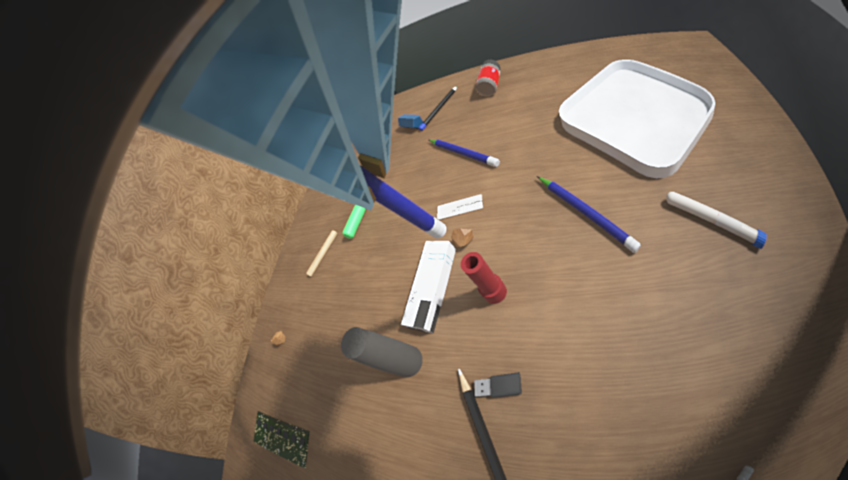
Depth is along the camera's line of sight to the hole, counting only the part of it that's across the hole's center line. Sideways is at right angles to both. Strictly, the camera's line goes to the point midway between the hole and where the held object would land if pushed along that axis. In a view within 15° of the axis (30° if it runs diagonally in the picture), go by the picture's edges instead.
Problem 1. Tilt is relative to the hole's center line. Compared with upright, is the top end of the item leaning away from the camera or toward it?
toward
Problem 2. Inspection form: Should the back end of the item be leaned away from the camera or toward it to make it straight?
The back end should be leaned 4° away from the camera.
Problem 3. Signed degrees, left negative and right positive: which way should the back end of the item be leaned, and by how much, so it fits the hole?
+10°
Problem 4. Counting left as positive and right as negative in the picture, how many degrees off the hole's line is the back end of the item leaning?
10°
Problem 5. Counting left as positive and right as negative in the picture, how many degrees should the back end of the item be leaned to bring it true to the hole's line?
-10°
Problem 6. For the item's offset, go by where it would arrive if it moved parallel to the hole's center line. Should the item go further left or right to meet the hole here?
right
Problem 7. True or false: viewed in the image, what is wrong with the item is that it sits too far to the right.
False
